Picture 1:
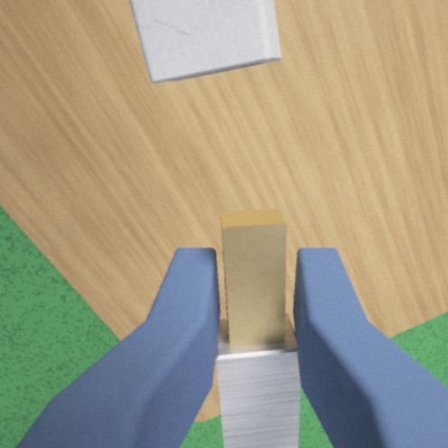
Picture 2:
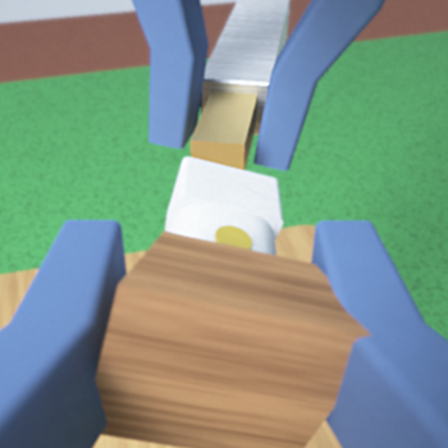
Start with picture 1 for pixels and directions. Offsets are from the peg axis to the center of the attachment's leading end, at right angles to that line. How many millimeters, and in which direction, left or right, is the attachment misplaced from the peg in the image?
4.8 mm, left
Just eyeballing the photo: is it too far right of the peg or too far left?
It's too far left.
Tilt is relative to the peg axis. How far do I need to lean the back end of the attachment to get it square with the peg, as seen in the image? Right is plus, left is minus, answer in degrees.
8.7°
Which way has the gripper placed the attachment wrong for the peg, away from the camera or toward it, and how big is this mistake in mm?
Toward the camera, 7.9 mm.
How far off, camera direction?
7.9 mm too close to the camera.
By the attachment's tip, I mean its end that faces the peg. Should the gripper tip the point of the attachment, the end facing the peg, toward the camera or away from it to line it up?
Away from it
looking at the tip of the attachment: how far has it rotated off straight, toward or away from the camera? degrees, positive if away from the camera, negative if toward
-2.2°
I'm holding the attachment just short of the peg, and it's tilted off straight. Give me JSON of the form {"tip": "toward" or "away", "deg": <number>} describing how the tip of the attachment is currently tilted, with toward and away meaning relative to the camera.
{"tip": "toward", "deg": 2.2}
